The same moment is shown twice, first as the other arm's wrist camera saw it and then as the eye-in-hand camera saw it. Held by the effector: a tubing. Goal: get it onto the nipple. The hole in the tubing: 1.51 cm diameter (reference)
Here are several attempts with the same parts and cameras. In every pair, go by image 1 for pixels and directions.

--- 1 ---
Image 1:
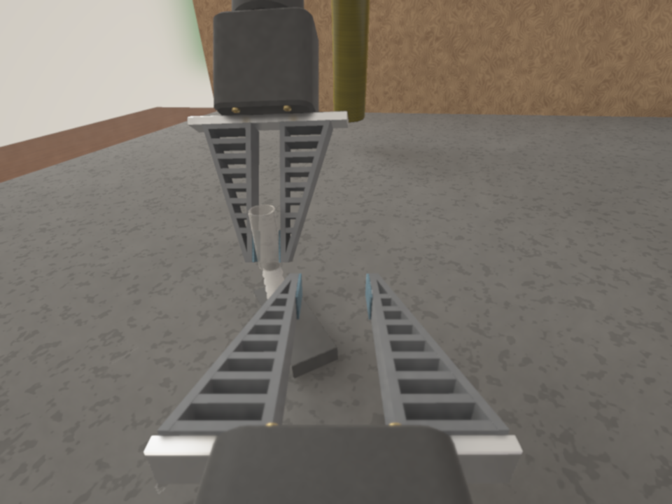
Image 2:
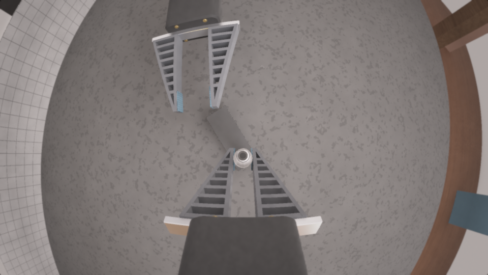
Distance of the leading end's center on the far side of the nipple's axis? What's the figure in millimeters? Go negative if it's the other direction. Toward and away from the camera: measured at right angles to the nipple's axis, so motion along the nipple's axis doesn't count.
0.1
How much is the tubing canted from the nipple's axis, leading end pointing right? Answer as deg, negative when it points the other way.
0
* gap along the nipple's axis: 1.1 mm

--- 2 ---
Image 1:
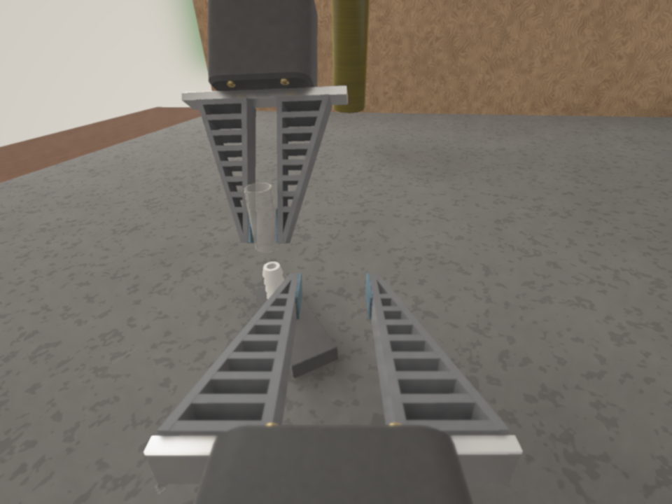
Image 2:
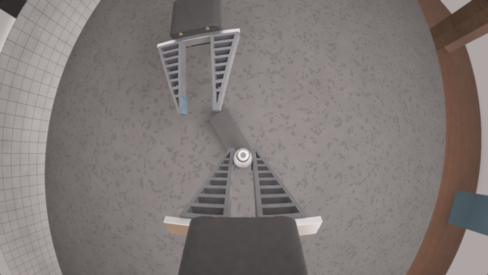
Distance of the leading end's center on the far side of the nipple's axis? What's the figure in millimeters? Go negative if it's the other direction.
0.0
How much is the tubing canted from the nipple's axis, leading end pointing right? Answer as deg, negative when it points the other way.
0
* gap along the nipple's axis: 16.6 mm

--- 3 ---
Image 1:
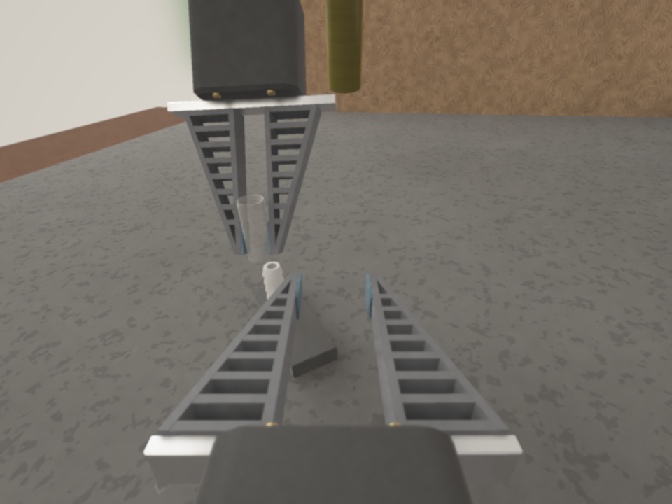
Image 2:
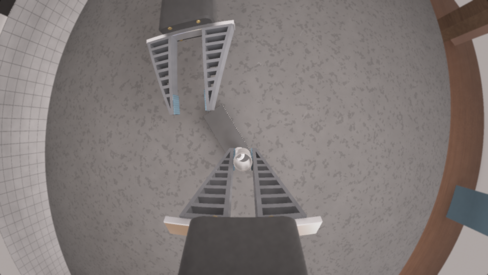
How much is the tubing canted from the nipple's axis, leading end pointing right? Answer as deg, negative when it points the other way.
0
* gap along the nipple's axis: 8.8 mm

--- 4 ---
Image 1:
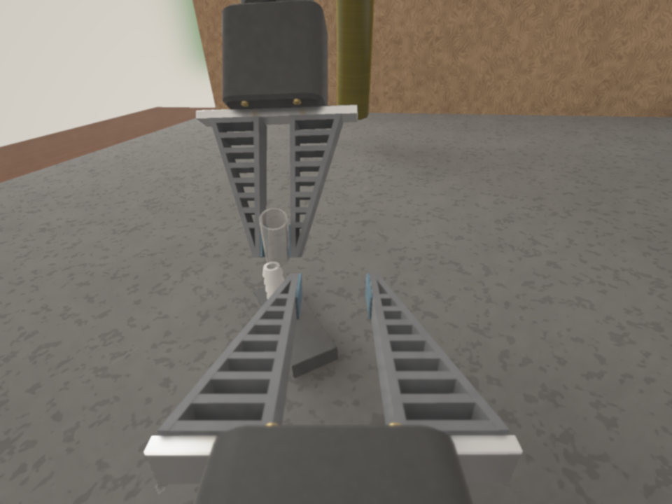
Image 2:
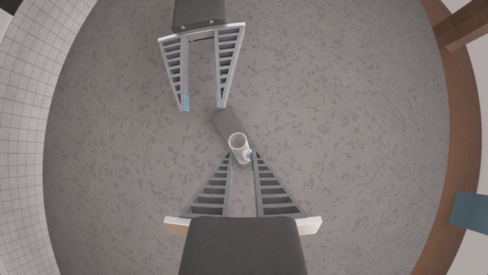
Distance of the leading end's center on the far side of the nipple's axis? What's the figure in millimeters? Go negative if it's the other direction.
0.3
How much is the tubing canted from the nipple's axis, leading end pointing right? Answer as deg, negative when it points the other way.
-1
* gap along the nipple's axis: 6.4 mm
